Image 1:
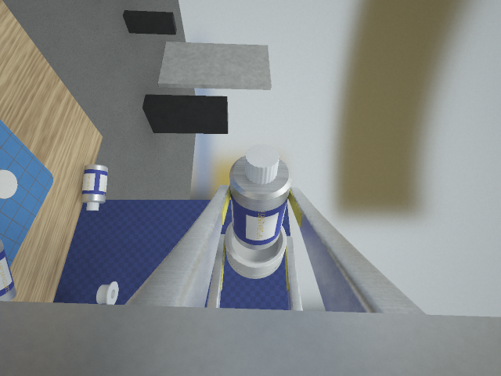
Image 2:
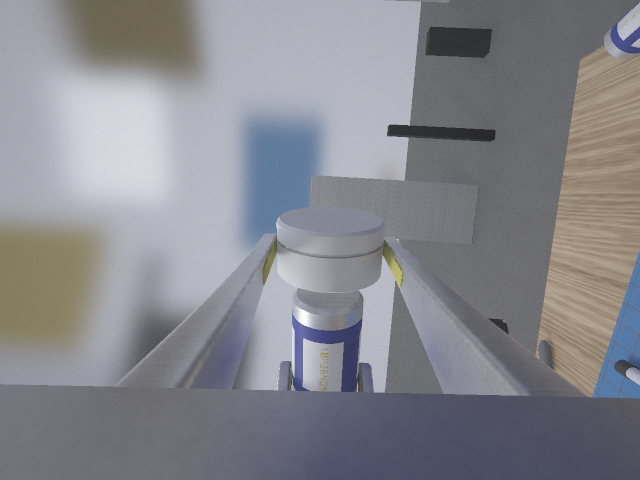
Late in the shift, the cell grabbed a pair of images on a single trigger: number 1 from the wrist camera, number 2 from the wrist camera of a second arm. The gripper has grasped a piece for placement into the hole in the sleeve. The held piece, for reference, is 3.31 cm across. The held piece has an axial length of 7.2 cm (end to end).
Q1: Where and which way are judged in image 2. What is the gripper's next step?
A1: It's lined up and straight, so slide it straight in.
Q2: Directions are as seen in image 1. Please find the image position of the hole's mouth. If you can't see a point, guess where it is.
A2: x=255, y=237
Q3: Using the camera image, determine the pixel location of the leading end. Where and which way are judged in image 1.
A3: x=256, y=229
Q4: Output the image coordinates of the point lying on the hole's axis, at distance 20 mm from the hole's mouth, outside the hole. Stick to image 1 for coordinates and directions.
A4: x=256, y=223
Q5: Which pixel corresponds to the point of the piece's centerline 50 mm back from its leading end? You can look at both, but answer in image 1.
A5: x=260, y=184
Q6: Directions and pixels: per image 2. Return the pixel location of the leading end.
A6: x=328, y=292
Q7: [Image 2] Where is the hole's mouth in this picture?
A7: x=328, y=269
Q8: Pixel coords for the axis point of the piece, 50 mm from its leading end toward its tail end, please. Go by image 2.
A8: x=324, y=380
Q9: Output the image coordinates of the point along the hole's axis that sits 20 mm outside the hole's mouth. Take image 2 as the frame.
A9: x=327, y=308
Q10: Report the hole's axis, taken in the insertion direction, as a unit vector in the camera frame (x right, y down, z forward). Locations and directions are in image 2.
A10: [0.03, -0.95, -0.31]
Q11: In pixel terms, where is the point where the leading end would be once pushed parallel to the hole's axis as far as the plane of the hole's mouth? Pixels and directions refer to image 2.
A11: x=328, y=269
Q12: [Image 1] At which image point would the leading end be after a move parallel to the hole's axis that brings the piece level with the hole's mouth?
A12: x=255, y=237
